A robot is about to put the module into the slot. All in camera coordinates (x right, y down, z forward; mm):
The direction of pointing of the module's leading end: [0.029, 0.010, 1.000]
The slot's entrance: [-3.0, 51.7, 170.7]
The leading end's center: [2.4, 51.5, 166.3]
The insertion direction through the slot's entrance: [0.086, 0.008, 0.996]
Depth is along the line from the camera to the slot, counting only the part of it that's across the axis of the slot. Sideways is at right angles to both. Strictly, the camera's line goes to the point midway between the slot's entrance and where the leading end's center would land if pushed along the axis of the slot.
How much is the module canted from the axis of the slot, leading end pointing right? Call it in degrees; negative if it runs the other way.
-3
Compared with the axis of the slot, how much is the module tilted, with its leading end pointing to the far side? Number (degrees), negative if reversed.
1
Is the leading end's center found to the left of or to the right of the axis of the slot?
Right
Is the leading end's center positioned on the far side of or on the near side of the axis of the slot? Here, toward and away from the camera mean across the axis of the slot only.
Near side
